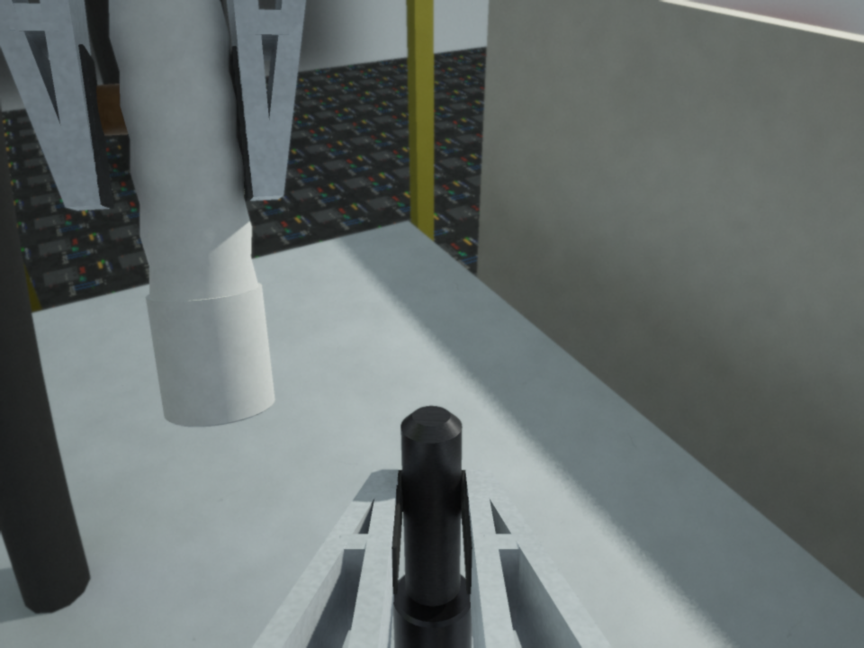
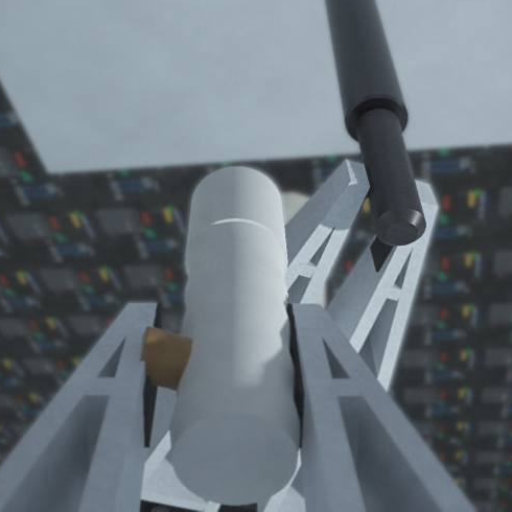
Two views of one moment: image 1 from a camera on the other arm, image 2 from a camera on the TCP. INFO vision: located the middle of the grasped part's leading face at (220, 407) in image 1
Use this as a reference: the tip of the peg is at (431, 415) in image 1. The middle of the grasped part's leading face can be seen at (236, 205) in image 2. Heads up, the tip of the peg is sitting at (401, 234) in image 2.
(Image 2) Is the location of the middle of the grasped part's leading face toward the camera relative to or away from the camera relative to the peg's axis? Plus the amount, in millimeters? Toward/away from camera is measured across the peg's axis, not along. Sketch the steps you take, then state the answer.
Image 2: leading end at (236, 205), peg at (401, 234)
Image 1: leading end at (220, 407), peg at (431, 415)
Let g be the gap along the axis, d the offset away from image 2's camera, and s the offset to the right in image 2
s ≈ -28.2 mm
In image 2 it looks -10.0 mm out along the axis: 0.69 g + 0.71 d + 0.1 s = -10.0
In image 1 it looks 1.4 mm out along the axis: 0.85 g - 0.47 d + 0.24 s = 1.4
Solving: g = 2.6 mm, d = -12.7 mm
Final answer: toward, 12.7 mm
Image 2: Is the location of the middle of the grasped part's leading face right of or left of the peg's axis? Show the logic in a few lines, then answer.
Leading end at (236, 205), peg at (401, 234)
Gap along the axis ≈ 2.7 mm
Pushed straight on, it lands at (236, 195)
Its miss has a component of 160.1 px left
Scale that way ≈ 5.69 px/mm
Offset = 160.1 / 5.69 = 28.1 mm
Final answer: left
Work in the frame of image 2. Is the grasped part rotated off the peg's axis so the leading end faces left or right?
left
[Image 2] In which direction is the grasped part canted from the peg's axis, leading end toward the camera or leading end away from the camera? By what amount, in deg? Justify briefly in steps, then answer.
If it were straight, the grasped part would be seen about 41° from end-on
It's seen about 30° from end-on
Its tail end leans 41 - 30 = 11° toward the camera, so its leading end points away from the camera
Final answer: away, 11°
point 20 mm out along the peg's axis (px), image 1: (430, 291)
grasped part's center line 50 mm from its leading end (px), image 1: (171, 43)
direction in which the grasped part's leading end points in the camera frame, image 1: [0.06, 0.97, 0.22]
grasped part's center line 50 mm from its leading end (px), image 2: (235, 426)
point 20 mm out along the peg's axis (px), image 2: (421, 320)
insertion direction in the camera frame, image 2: [0.02, -0.58, 0.81]
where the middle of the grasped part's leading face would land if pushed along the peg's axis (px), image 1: (223, 423)
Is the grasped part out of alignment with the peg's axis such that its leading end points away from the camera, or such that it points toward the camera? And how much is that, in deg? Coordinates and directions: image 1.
toward, 11°
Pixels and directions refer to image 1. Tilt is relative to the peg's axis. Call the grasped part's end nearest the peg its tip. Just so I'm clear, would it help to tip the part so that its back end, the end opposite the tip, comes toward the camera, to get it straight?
Yes
